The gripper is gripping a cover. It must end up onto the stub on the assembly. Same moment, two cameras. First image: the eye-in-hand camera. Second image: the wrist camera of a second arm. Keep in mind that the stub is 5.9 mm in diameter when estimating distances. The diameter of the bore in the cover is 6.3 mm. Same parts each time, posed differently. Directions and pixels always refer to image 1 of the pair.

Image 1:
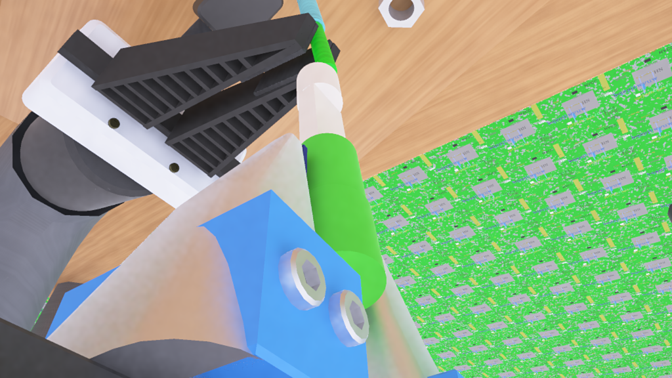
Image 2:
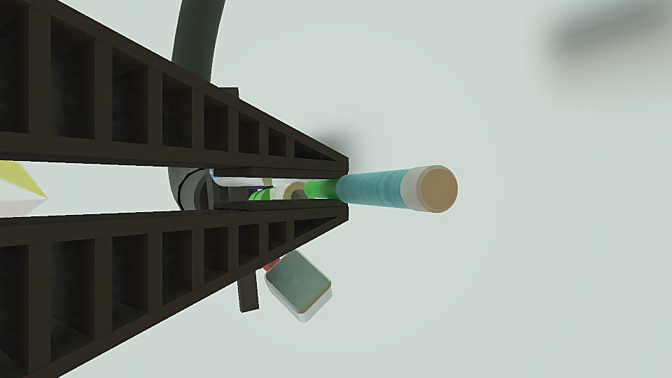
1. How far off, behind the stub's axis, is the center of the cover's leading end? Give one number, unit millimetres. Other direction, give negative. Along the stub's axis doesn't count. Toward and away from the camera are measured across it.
-2
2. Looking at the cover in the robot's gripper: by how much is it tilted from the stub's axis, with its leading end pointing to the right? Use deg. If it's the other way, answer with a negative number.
3
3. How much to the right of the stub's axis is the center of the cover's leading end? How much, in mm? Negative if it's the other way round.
-4
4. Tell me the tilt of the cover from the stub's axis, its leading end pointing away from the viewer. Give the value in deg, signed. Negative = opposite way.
3
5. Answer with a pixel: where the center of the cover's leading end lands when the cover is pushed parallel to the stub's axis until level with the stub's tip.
(314,70)
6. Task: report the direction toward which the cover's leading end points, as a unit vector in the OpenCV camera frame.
[-0.08, -0.59, 0.80]

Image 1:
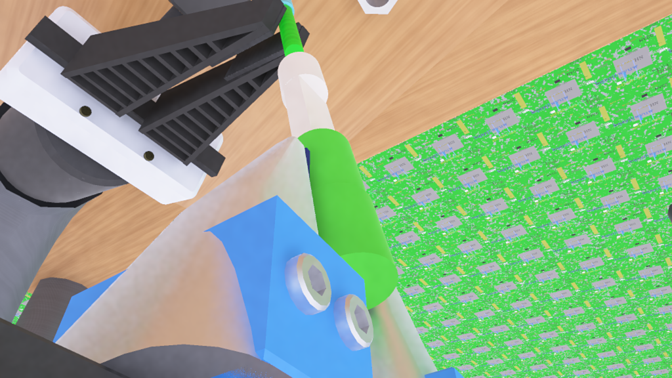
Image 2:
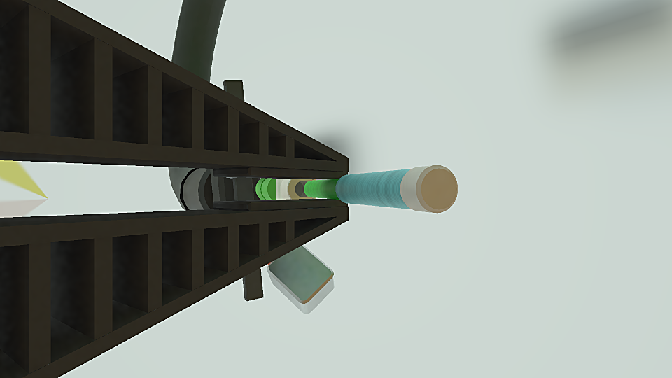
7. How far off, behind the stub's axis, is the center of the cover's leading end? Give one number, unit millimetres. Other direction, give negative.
0
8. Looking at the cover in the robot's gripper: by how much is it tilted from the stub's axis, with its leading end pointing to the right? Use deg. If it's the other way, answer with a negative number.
0
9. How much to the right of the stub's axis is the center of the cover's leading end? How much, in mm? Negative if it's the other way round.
0
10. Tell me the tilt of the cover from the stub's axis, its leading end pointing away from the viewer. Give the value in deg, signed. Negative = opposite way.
0
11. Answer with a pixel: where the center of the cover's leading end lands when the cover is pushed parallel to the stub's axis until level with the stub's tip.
(294,53)
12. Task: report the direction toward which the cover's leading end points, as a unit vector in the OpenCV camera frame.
[-0.17, -0.62, 0.77]

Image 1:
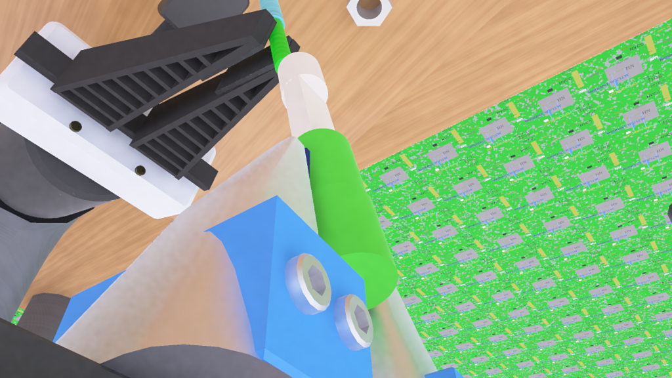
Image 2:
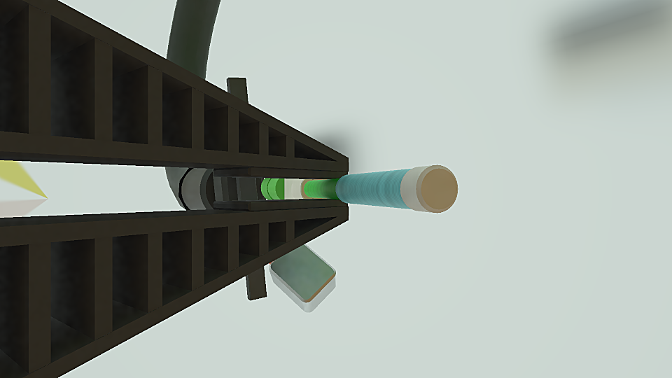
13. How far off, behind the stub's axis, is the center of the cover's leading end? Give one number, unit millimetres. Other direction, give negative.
-2
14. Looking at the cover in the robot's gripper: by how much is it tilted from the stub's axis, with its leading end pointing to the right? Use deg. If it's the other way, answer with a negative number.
1
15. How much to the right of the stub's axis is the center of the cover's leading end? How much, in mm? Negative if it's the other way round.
4
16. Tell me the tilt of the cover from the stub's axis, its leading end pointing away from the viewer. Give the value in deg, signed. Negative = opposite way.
-1
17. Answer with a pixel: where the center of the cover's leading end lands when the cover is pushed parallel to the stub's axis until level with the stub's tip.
(295,57)
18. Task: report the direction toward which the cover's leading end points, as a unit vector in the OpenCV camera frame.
[-0.17, -0.62, 0.77]

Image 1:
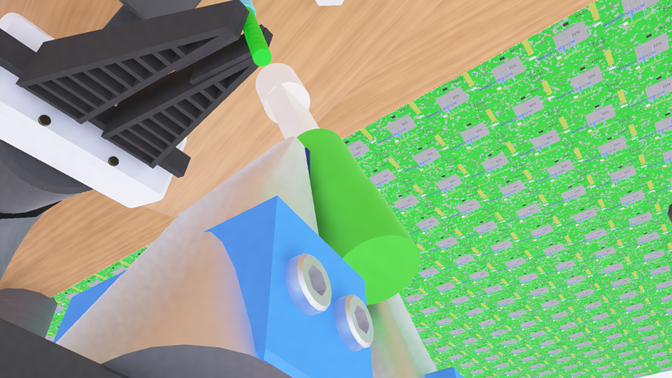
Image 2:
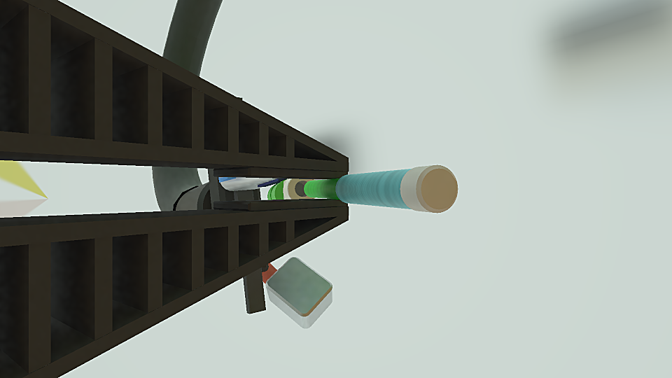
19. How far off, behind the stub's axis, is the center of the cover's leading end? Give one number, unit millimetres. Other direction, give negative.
0
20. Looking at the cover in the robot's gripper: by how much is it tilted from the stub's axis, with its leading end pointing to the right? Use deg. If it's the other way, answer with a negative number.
-3
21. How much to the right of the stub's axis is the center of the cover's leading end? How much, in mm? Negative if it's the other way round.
1
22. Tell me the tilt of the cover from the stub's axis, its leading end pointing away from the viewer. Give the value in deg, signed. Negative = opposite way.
5
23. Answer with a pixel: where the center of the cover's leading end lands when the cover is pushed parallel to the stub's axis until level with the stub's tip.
(265,55)
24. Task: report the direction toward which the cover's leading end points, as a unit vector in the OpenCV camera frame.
[-0.30, -0.55, 0.78]
